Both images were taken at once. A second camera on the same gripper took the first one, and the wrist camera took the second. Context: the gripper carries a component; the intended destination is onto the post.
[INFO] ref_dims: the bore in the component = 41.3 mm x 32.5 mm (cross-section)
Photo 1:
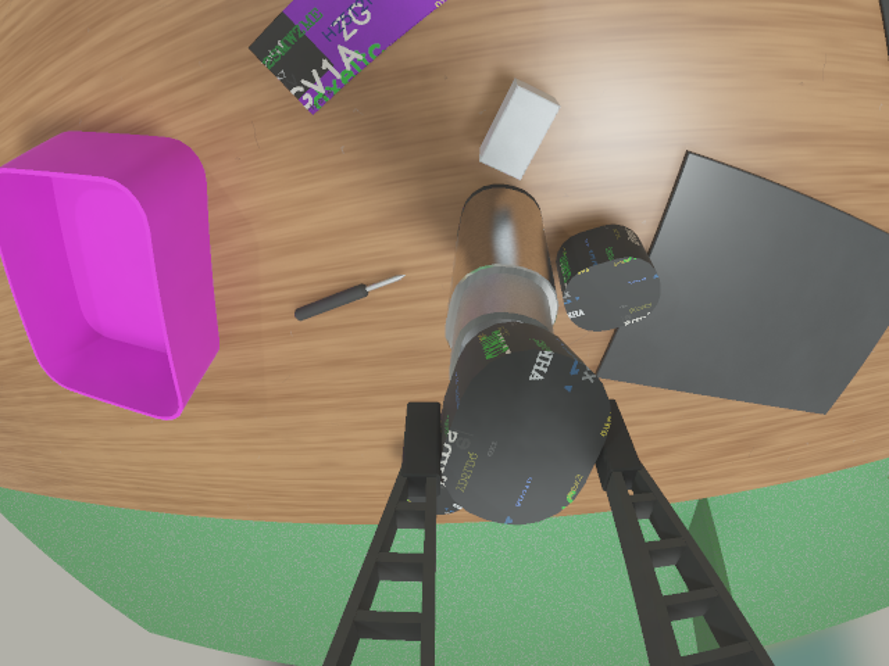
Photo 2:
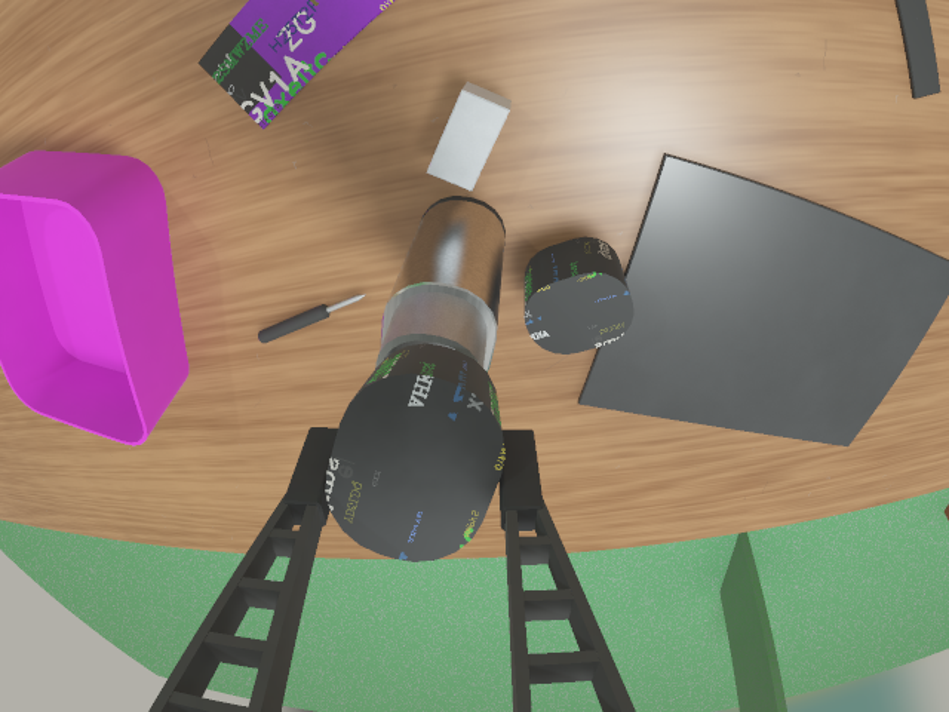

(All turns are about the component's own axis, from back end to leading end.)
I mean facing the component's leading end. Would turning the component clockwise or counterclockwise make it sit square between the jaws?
clockwise
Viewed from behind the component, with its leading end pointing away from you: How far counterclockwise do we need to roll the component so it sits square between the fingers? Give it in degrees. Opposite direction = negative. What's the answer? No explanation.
+19
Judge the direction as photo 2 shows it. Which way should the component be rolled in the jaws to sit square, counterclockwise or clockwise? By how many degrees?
19° counterclockwise
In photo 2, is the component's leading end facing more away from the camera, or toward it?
away
